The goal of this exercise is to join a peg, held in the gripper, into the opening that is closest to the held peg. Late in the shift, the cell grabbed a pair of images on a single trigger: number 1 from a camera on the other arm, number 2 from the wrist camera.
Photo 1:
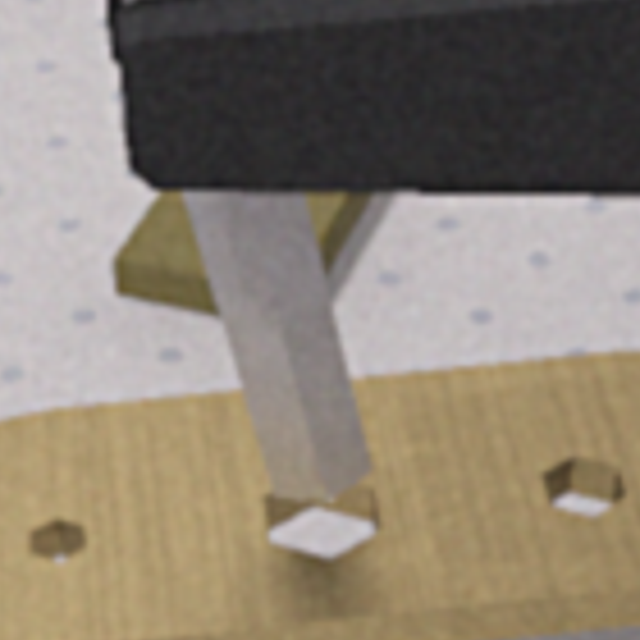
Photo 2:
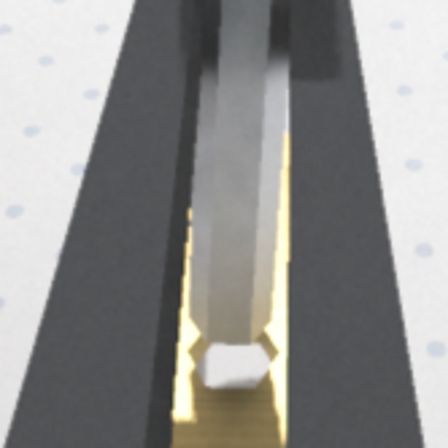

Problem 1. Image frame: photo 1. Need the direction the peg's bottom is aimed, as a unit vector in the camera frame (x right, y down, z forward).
[0.23, 0.64, 0.74]

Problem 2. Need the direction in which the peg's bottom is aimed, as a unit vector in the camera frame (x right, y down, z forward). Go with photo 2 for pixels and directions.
[-0.06, 0.93, 0.37]

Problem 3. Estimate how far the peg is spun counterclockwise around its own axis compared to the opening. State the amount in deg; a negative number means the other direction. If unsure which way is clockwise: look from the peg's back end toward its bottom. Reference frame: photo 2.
1.0

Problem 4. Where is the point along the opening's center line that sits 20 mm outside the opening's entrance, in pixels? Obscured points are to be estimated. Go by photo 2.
[229, 251]

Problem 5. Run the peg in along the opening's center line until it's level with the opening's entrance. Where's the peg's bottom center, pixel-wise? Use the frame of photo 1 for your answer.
[321, 514]

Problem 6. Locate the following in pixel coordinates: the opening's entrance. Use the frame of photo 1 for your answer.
[322, 512]

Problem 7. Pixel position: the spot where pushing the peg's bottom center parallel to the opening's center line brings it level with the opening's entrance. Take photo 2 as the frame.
[230, 351]

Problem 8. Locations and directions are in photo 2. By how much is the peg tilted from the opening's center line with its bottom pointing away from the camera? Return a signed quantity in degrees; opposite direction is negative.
-10.7

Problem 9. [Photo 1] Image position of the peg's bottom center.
[321, 470]

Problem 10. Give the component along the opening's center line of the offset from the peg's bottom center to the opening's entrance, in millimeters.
5.9 mm

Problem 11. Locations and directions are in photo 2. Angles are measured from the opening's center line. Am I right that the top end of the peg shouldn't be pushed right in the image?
Yes

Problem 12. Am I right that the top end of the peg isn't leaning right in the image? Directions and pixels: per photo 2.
No

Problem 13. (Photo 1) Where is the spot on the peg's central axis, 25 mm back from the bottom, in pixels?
[263, 260]

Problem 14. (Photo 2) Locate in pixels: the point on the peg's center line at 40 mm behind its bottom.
[243, 66]

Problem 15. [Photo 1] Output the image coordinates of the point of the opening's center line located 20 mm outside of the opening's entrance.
[319, 355]

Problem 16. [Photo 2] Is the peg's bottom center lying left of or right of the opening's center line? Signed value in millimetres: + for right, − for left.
-0.3

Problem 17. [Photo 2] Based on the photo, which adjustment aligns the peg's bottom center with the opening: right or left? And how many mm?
right, 0.3 mm

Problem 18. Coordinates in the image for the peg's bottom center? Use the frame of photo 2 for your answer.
[229, 323]

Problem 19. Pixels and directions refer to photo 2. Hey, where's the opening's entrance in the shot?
[233, 351]

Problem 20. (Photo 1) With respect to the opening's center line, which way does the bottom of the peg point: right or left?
right

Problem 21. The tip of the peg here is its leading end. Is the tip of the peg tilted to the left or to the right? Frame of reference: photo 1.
The tip is tilted to the right.
